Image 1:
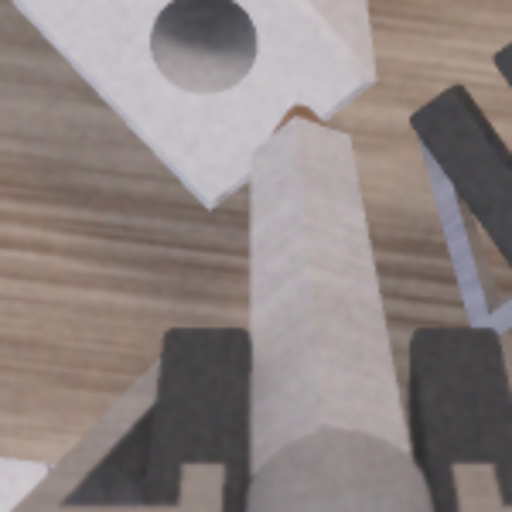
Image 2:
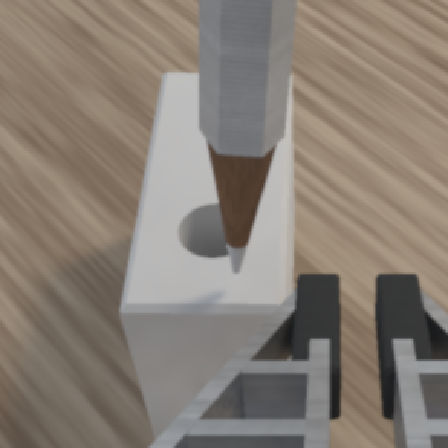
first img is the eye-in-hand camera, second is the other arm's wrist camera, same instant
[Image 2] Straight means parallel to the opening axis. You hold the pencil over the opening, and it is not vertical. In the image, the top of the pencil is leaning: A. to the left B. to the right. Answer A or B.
B
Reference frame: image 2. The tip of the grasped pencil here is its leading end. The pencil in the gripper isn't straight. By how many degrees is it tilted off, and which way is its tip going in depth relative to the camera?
4°, tip toward the camera
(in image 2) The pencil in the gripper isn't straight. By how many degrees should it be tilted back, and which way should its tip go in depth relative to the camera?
4°, tip away from the camera
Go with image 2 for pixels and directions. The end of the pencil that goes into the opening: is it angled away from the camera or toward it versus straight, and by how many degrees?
Toward the camera, 4°
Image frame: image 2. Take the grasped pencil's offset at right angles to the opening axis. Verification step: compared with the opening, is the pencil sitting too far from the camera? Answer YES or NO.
NO
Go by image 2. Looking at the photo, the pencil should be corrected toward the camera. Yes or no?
No
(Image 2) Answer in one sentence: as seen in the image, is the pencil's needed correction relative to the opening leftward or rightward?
Its needed correction is leftward.
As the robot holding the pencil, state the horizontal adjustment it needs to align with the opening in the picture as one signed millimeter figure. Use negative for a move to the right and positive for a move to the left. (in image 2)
+2.2 mm
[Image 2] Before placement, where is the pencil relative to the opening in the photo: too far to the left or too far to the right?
It's too far to the right.
